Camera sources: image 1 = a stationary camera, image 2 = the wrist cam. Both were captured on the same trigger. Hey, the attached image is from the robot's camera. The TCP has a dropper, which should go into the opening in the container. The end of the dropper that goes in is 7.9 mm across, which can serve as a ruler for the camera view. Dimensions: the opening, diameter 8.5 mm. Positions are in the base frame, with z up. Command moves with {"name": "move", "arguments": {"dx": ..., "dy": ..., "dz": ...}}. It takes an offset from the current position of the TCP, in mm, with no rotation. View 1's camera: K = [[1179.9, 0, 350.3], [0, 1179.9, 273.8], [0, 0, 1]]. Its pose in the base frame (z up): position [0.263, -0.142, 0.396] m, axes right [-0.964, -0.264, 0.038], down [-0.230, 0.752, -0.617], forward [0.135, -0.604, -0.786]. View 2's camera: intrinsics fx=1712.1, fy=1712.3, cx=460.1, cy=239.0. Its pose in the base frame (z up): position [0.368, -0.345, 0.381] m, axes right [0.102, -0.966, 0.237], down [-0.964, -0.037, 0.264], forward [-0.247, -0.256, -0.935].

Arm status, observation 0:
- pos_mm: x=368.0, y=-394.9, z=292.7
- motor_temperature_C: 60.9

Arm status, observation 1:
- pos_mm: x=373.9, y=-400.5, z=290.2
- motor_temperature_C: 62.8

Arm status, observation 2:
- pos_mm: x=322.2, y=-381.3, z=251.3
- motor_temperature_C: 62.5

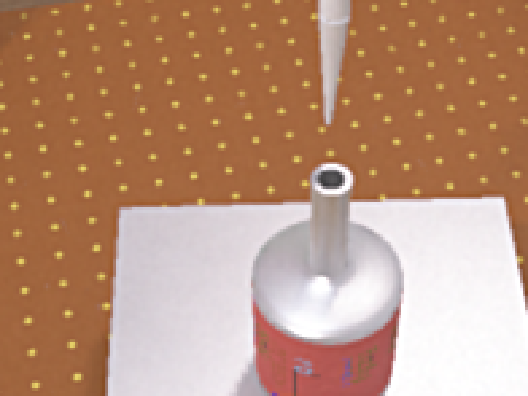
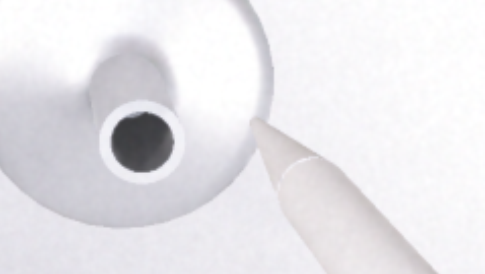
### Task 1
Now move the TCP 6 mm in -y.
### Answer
{"name": "move", "arguments": {"dx": 0.0, "dy": -6.0, "dz": 0.0}}
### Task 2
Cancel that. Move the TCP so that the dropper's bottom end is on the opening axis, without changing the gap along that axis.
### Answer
{"name": "move", "arguments": {"dx": -5.1, "dy": 13.9, "dz": 0.0}}
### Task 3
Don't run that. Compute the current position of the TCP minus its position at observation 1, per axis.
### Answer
x=-51.7, y=19.2, z=-38.9
